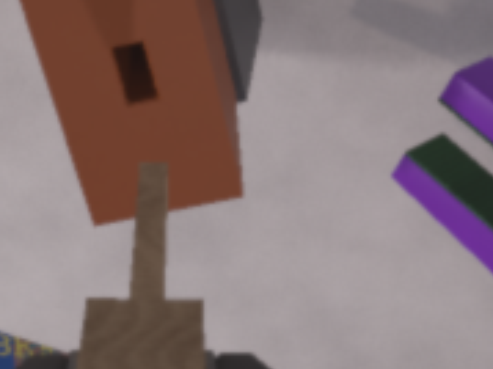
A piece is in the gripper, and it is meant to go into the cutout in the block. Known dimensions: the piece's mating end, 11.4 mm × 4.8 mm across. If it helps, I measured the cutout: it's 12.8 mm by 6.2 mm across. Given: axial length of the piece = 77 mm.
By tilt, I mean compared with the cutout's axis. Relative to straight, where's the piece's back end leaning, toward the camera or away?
It's leaning toward the camera.
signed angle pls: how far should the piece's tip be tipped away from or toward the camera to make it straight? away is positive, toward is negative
-10.4°
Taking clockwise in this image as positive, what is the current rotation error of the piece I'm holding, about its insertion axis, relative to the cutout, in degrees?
+13.8°
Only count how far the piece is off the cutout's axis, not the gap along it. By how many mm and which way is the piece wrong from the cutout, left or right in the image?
3.7 mm right
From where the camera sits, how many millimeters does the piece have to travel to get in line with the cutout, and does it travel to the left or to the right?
3.7 mm, to the left
